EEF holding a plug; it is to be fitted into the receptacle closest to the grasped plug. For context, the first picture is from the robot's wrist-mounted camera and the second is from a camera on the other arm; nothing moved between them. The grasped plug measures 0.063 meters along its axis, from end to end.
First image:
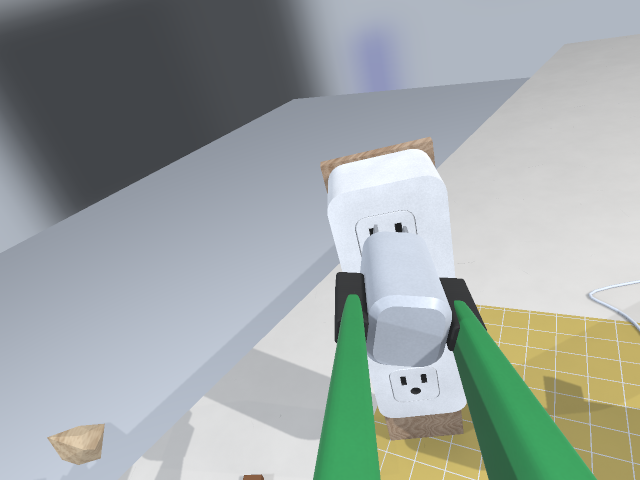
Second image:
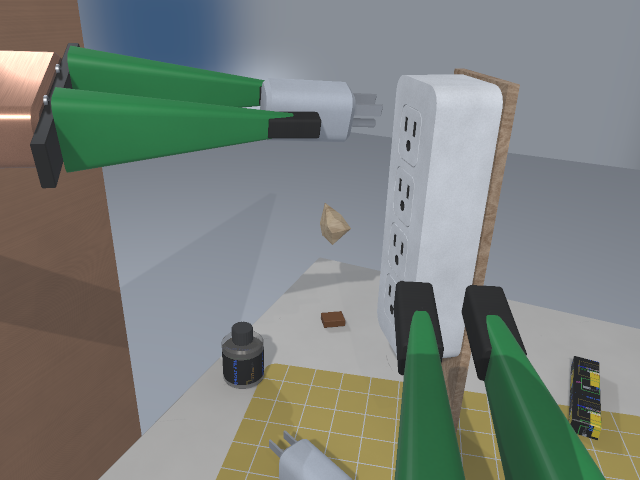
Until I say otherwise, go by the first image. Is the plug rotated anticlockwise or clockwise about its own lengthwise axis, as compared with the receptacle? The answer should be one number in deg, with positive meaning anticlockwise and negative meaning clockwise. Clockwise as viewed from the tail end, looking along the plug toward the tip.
-16
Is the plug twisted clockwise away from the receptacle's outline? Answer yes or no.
Yes
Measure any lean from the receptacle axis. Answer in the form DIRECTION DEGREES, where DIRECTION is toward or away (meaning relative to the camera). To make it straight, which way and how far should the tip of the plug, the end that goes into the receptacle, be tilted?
toward 3
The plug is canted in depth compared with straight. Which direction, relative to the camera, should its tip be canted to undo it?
Toward the camera
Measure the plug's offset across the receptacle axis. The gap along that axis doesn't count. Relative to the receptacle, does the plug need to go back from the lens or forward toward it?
Back from the lens, 12.9 mm.
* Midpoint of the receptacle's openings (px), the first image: (387, 241)
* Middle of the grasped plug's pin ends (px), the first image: (387, 241)
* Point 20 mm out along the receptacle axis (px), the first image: (392, 263)
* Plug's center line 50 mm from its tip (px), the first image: (402, 311)
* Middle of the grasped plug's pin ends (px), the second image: (376, 113)
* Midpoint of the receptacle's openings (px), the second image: (409, 135)
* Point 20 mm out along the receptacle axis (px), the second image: (376, 136)
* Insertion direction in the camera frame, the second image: [0.97, -0.07, 0.22]
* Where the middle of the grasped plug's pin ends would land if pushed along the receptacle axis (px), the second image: (411, 112)
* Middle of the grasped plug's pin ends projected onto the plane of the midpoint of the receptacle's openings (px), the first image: (383, 219)
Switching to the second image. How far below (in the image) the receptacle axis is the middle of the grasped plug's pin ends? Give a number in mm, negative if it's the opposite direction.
-12.6
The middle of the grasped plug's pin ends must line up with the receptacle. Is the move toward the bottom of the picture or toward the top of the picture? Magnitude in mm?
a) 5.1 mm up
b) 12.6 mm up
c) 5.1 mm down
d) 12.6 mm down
d
